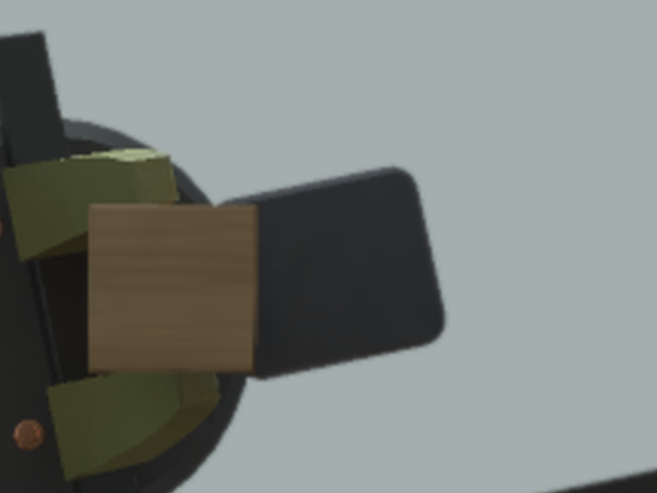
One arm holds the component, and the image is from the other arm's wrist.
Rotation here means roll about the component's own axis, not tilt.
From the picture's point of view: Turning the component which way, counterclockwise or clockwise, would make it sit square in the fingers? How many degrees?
12° counterclockwise
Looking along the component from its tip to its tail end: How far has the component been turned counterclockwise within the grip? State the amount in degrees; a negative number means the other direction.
-12
